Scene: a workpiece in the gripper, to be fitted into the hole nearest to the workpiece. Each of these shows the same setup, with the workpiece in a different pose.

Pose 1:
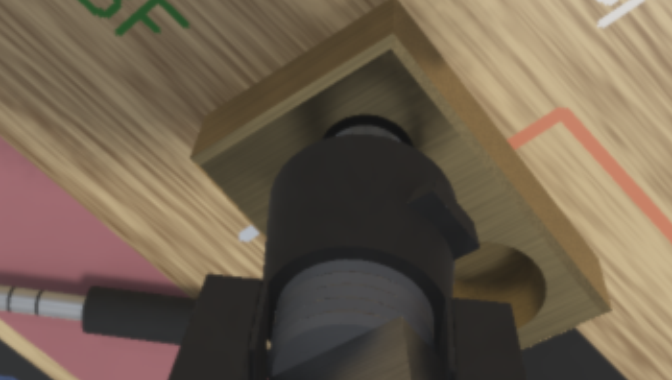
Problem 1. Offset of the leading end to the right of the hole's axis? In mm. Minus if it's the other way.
0.0
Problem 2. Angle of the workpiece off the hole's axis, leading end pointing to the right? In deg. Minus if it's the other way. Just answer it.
0.0
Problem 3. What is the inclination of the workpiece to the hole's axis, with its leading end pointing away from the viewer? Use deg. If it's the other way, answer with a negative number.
0.0
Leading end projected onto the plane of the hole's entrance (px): (366, 154)
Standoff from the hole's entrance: 1.6 mm

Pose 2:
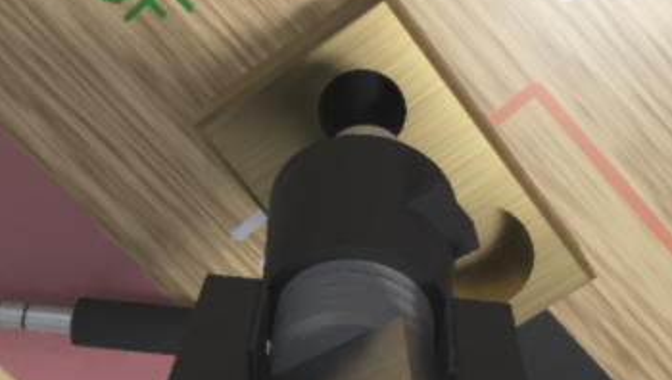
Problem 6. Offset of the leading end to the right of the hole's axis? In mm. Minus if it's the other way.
+0.1
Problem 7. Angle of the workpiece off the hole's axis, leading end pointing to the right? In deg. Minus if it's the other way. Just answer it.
+5.0
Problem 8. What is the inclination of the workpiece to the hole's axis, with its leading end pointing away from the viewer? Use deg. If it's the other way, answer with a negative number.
-13.7
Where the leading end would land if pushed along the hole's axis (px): (364, 131)
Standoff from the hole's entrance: 17.1 mm

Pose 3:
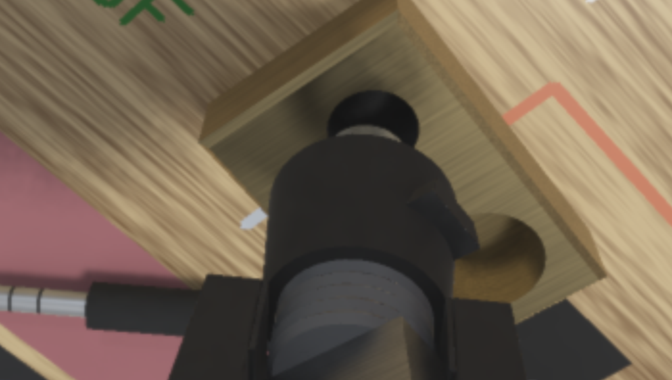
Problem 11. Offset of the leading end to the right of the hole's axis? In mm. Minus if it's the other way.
-1.7
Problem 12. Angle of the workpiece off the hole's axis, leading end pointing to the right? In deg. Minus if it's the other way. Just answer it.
+4.0
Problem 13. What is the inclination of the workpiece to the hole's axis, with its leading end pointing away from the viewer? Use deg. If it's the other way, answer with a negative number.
-1.7
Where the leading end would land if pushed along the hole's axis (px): (365, 135)
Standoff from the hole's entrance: 9.3 mm
